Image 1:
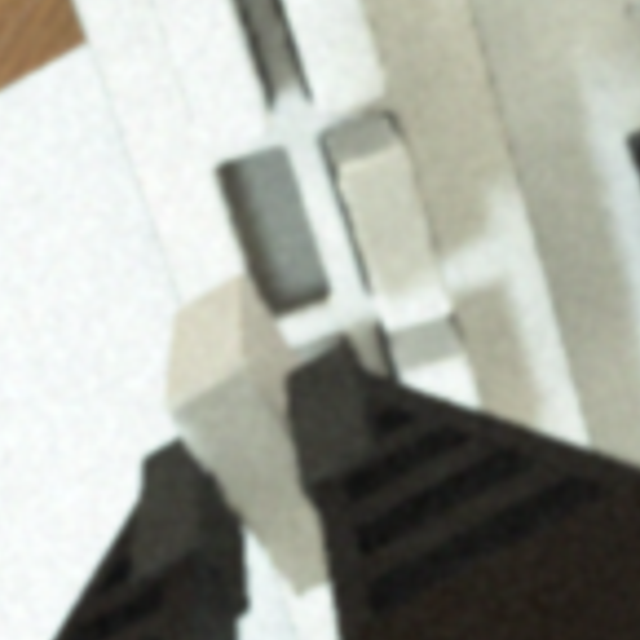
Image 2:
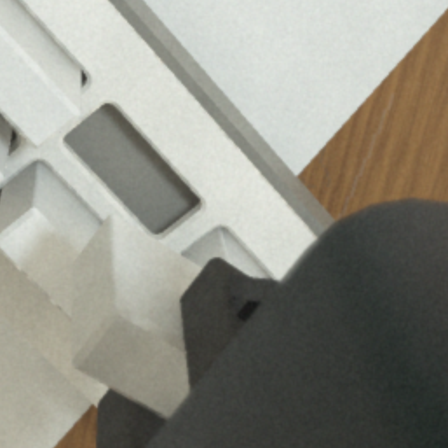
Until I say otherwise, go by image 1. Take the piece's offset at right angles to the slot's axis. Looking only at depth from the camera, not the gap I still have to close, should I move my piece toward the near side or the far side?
Toward the near side.
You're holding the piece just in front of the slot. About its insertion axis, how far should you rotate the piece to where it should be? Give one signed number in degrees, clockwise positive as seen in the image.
+15°
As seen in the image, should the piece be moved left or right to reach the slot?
Right
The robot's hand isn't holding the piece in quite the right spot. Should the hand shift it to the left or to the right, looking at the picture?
It should shift it to the right.
